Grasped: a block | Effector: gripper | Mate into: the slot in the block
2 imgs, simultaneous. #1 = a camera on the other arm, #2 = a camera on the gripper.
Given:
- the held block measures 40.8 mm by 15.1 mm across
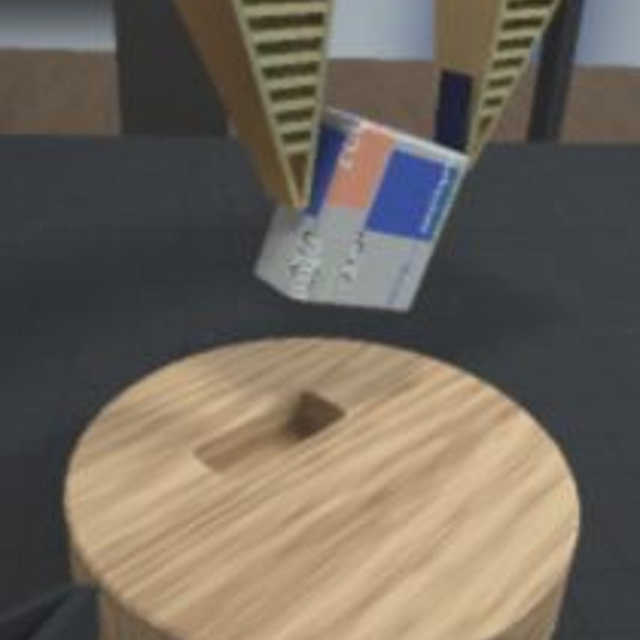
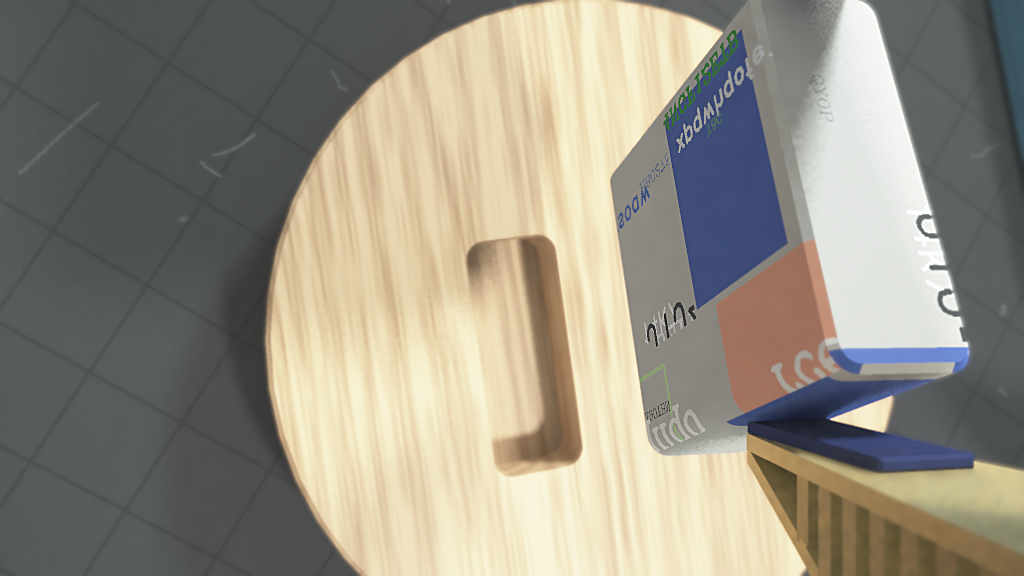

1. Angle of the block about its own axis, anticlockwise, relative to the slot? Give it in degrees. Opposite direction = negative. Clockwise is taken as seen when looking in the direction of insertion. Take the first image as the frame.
-8
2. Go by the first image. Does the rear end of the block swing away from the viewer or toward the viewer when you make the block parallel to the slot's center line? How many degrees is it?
11° toward
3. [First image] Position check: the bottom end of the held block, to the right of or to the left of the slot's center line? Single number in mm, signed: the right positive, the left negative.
13.4
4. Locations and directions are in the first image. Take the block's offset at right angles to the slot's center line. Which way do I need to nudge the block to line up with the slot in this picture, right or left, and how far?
Left, 13.4 mm
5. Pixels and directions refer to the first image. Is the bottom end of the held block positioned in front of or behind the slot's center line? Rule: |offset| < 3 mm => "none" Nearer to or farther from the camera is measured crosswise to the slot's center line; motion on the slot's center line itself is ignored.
none
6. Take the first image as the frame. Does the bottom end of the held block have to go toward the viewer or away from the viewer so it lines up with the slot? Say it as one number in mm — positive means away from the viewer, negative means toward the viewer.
2.0
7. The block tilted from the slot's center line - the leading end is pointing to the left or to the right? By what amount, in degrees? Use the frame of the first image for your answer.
17° left
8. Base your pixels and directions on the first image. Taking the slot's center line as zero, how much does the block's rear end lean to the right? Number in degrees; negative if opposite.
17
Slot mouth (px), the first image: [272, 432]
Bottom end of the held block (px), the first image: [334, 293]
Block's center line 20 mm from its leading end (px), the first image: [364, 214]
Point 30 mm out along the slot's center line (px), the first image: [275, 330]
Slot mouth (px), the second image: [525, 355]
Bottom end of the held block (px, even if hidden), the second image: [676, 305]
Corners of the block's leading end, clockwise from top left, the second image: [611, 174], [697, 178], [747, 447], [652, 452]
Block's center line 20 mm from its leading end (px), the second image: [752, 246]
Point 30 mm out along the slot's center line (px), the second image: [579, 368]
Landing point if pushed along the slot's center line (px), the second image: [578, 303]
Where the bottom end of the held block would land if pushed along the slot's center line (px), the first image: [325, 439]
